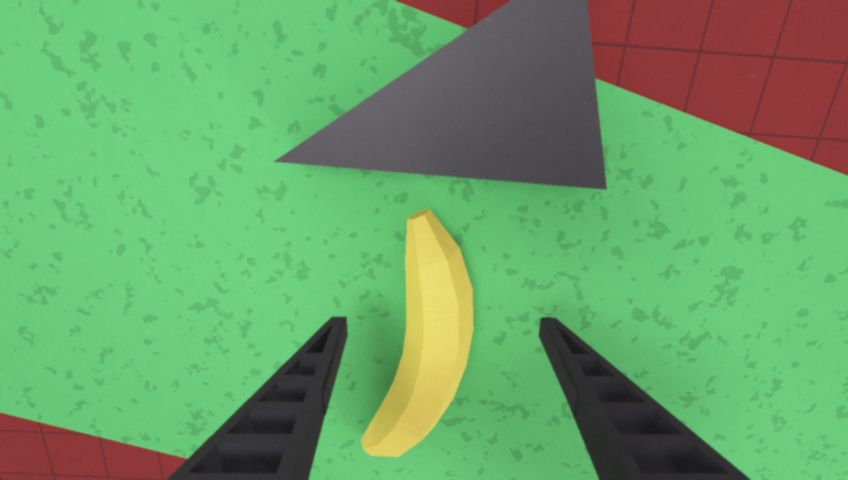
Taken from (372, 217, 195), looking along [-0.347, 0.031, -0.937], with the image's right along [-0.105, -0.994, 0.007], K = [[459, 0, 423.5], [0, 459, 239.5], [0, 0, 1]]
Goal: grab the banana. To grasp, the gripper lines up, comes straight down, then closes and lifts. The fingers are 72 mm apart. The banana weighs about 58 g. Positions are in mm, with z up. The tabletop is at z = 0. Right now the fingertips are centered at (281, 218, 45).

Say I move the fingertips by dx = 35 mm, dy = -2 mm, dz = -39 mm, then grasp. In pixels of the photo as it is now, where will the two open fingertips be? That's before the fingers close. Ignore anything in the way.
(351, 207) and (519, 208)

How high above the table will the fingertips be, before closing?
7 mm

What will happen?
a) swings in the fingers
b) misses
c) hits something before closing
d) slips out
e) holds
d
